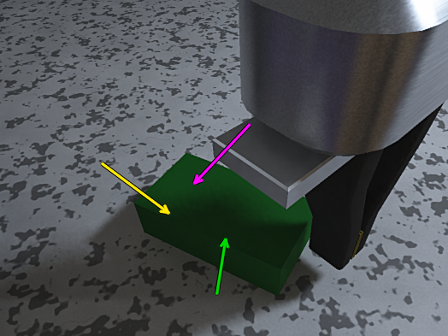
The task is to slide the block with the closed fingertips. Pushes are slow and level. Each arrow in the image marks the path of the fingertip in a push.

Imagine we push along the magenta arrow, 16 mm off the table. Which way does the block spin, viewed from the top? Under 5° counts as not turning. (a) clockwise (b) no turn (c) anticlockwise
c
